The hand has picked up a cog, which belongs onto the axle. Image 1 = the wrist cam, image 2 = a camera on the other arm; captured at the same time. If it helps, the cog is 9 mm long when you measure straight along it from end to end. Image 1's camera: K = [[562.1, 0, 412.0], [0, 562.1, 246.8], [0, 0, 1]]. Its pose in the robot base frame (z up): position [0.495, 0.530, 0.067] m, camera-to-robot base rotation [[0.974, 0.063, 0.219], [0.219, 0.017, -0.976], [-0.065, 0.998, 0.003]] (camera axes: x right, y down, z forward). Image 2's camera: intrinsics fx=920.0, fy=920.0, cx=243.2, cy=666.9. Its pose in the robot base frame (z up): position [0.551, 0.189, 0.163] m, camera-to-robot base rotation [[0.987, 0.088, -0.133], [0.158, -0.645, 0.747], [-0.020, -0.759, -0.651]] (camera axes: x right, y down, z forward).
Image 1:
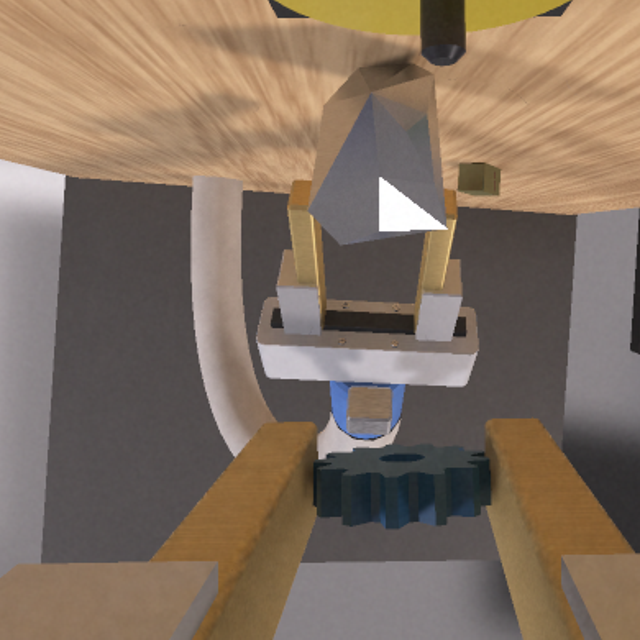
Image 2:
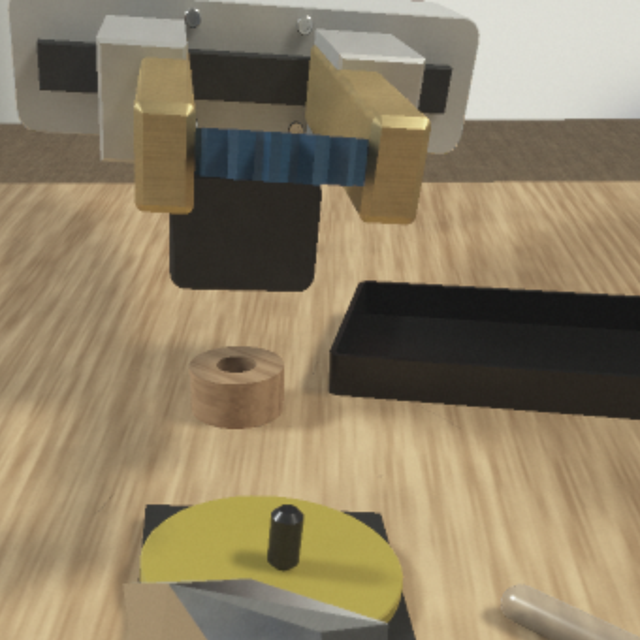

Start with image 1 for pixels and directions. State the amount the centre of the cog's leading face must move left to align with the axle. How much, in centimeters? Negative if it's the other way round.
-1.03

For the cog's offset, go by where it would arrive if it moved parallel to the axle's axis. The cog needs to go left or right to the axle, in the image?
Right

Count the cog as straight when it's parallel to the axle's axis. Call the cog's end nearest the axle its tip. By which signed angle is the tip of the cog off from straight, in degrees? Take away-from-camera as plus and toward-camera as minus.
+11°

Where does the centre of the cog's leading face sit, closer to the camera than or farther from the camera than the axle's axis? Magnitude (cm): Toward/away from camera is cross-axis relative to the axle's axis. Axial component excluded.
Farther, 0.17 cm

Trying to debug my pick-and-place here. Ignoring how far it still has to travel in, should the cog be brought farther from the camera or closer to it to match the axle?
Closer

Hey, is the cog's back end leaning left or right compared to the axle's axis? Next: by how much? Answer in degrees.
Right, 1°
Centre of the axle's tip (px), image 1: (443, 61)
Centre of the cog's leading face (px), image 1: (401, 457)
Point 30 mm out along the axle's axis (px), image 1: (445, 203)
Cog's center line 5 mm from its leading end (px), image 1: (402, 482)
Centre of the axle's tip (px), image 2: (288, 509)
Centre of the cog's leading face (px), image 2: (278, 179)
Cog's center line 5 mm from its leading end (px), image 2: (280, 154)
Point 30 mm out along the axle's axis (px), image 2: (298, 409)
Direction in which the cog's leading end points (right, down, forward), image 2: [-0.06, 0.87, 0.49]
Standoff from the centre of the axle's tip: 8.46 cm
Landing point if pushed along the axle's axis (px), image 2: (252, 511)
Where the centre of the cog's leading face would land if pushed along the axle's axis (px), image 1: (395, 65)

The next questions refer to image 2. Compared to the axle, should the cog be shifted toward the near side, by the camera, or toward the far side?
Toward the far side, 3.2 mm.

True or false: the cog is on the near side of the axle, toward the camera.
True
